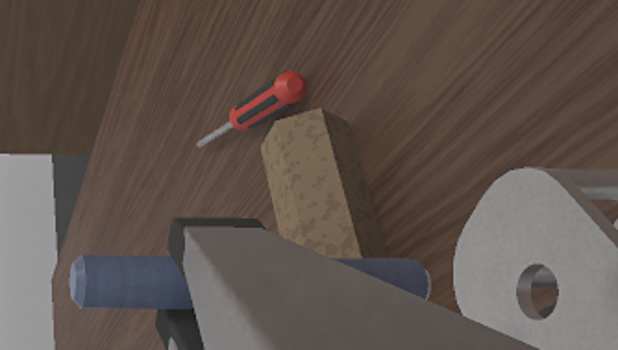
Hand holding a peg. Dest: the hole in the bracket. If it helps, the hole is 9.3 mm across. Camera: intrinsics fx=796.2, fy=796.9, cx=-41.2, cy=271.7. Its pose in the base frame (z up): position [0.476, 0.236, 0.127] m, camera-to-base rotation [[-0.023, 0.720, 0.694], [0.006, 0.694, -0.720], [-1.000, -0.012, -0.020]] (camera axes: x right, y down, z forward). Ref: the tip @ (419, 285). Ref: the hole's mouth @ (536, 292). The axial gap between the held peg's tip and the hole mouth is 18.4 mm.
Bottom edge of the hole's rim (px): (536, 320)
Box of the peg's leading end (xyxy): [409, 267, 430, 303]
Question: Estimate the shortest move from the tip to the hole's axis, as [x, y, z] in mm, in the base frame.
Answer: [-0.5, 1.7, 0.0]
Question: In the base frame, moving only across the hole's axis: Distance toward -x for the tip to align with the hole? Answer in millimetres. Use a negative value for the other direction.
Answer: 0
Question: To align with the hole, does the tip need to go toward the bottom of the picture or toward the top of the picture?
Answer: Down
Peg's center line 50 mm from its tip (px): (117, 281)
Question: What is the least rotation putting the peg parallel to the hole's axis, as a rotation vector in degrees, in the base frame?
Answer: [0, 0, 0]
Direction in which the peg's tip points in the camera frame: [1.00, 0.01, 0.02]
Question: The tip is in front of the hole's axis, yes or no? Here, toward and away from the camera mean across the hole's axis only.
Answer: No
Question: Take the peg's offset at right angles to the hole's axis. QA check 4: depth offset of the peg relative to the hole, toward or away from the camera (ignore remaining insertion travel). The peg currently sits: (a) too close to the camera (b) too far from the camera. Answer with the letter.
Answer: b
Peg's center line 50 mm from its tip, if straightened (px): (117, 281)
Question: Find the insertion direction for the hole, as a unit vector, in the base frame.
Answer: [0.00, 0.00, -1.00]
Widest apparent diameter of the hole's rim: 56 px
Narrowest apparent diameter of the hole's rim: 42 px
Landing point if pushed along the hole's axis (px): (529, 286)
